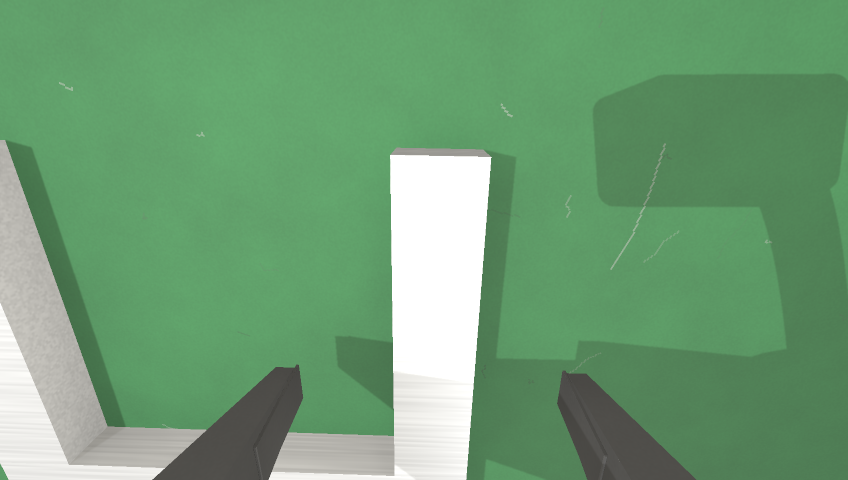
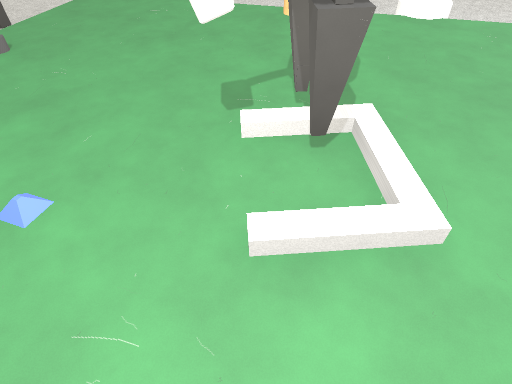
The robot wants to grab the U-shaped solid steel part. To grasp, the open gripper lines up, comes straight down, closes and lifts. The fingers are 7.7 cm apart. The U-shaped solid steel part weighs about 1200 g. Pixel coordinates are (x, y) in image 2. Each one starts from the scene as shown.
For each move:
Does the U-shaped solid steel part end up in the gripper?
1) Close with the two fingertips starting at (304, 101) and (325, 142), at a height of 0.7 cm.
No.
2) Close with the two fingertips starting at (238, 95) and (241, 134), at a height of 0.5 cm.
No.
